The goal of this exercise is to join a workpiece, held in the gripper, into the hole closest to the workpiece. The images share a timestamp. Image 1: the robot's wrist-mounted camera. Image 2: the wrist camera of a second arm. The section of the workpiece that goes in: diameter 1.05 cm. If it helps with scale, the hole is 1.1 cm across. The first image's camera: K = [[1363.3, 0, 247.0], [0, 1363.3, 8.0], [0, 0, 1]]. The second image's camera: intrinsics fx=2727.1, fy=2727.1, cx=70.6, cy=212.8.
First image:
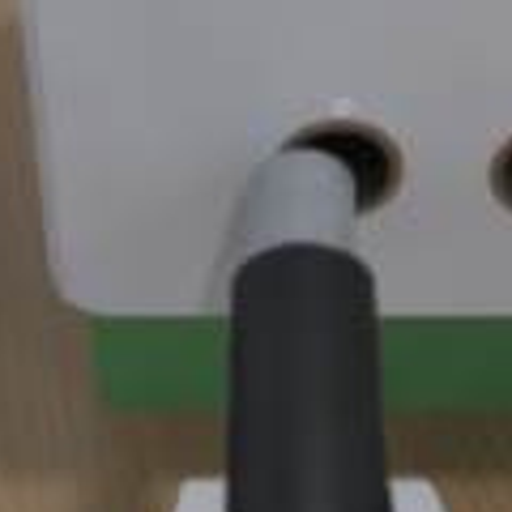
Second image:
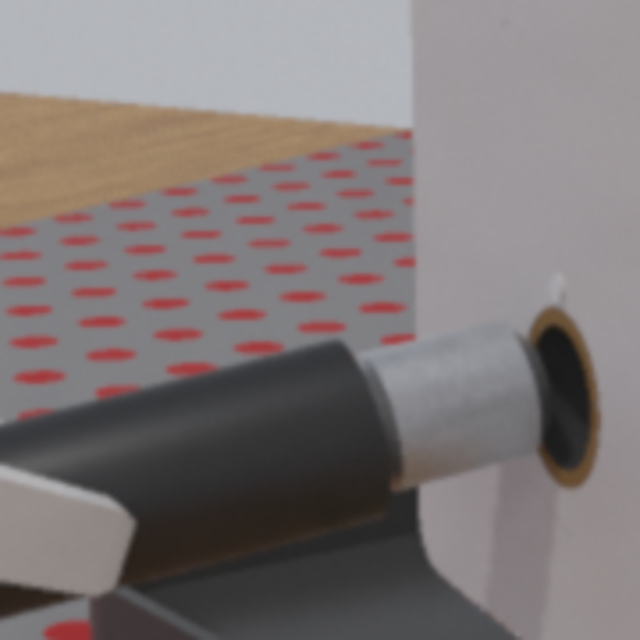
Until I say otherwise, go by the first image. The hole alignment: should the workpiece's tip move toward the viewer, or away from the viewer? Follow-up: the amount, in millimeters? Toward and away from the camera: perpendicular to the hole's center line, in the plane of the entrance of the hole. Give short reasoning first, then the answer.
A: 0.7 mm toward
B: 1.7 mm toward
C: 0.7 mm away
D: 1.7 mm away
The first image: tip at (301, 172), hole at (338, 170)
The second image: tip at (531, 382), hole at (560, 397)
Let g be the gap along the axis, d the offset away from the first image's camera, and s the offset to the right in the first image
s ≈ -3.8 mm
In the first image it looks -0.1 mm out along the axis: 0.66 g + 0.75 d + 0.02 s = -0.1
In the second image it looks -1.4 mm across the axis (down is positive): 0.98 d + 0.2 s = -1.4
Solving: g = 0.7 mm, d = -0.7 mm
Answer: C
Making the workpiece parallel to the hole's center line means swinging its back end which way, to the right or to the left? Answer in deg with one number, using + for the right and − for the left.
+2
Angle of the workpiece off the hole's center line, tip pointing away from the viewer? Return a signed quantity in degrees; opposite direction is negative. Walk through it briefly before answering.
If it were straight, the workpiece would be seen about 41° from end-on
It's seen about 50° from end-on
Its back end leans 50 - 41 = 9° away from the viewer, so its tip points toward the viewer
Answer: -9
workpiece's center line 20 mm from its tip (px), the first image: (304, 342)
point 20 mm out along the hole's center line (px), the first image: (350, 317)
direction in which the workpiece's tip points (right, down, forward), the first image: [0.01, -0.68, 0.73]
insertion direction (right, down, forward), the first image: [0.00, -0.57, 0.82]
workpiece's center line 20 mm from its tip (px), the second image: (280, 448)
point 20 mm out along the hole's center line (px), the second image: (303, 425)
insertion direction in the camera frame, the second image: [0.97, -0.08, 0.23]
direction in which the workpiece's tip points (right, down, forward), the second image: [0.95, -0.23, 0.19]
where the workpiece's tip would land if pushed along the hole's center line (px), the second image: (539, 381)
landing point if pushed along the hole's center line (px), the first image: (300, 168)
